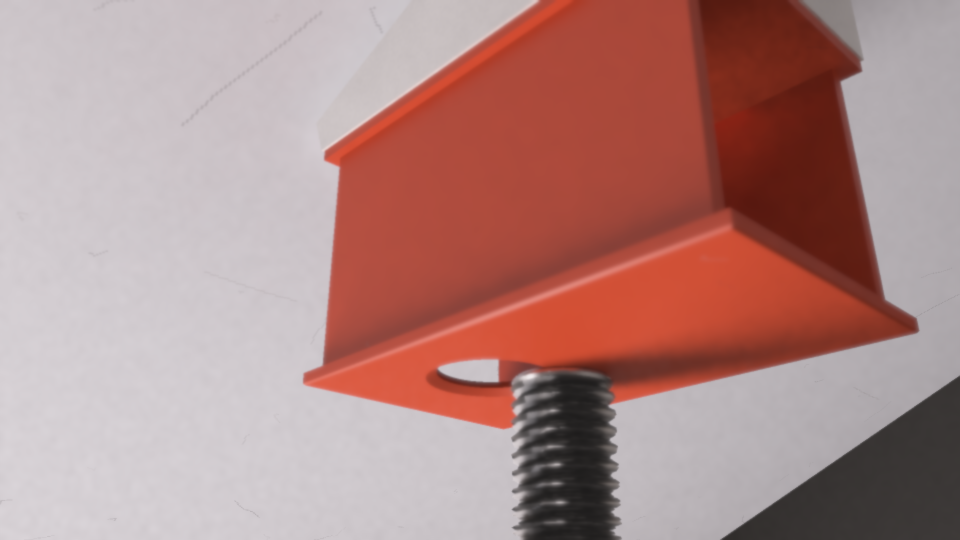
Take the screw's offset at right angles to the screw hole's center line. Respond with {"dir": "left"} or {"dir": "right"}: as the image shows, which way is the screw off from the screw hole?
{"dir": "right"}
